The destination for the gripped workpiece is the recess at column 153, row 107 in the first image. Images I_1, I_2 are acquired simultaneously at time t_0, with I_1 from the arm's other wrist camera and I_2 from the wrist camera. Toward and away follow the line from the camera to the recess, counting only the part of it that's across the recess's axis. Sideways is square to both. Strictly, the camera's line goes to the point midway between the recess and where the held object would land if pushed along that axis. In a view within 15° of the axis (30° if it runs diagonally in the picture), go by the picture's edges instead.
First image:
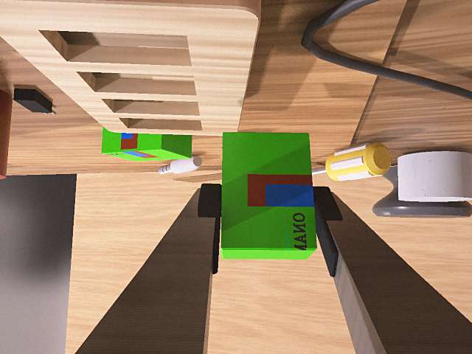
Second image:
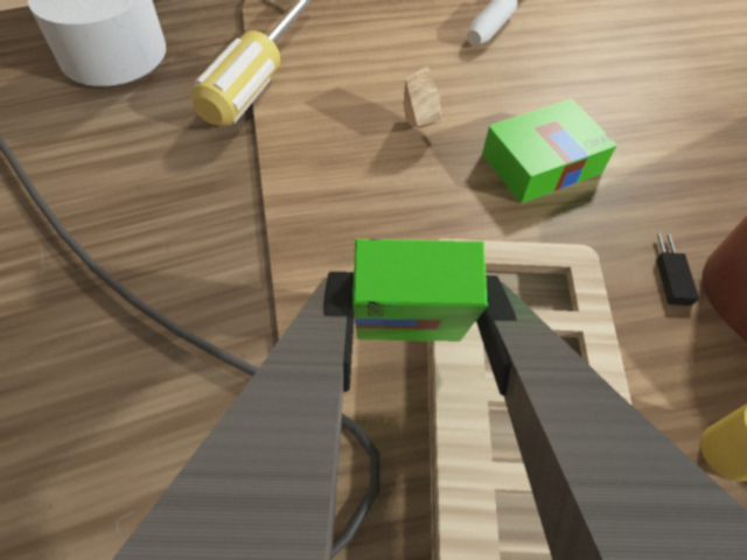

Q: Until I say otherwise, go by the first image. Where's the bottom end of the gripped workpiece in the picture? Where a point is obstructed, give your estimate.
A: [263, 141]
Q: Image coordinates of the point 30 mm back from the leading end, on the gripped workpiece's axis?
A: [266, 227]
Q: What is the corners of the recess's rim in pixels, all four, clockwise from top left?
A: [100, 98], [197, 101], [200, 115], [113, 112]
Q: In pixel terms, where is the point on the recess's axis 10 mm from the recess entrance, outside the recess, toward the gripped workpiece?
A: [152, 138]
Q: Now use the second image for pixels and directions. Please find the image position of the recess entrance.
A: [535, 354]
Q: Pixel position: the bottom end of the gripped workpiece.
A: [408, 315]
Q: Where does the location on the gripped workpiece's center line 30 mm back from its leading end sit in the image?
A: [416, 283]
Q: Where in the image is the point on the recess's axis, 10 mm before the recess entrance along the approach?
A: [545, 337]
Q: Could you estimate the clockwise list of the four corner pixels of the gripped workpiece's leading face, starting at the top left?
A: [360, 290], [456, 292], [457, 340], [359, 338]
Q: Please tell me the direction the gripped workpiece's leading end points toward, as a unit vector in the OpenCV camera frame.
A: [0.00, 0.32, 0.95]
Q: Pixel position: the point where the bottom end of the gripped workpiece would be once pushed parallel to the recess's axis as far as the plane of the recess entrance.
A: [405, 330]
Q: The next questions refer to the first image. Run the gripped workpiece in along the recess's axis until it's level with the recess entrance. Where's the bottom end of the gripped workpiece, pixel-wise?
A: [264, 116]
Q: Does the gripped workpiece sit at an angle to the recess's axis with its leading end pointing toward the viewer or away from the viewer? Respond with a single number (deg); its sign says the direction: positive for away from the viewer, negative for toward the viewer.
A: +15
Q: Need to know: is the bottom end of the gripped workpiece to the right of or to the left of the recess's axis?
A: right
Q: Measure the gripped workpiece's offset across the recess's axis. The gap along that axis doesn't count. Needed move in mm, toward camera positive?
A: 4.7 mm
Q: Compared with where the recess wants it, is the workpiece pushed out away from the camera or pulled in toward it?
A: Pushed out
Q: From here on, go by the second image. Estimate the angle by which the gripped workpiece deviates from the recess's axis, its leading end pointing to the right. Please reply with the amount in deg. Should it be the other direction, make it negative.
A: -5
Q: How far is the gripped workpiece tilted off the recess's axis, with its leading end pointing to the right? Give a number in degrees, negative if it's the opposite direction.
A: -5
